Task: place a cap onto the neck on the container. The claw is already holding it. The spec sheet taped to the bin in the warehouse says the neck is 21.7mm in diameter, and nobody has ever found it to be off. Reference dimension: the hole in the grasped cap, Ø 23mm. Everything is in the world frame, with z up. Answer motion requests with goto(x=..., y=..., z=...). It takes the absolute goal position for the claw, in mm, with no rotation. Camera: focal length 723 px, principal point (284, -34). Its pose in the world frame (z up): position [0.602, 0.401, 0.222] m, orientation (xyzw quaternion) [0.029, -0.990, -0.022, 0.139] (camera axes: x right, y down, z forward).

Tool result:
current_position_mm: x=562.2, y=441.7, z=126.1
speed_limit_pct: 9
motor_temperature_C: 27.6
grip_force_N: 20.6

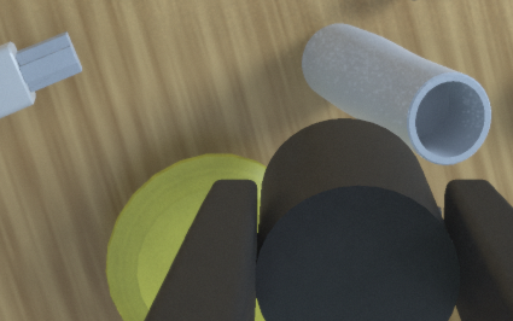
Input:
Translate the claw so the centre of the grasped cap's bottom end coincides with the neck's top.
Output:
goto(x=521.5, y=439.4, z=87.1)

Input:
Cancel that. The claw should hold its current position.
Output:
goto(x=562.2, y=441.7, z=126.1)
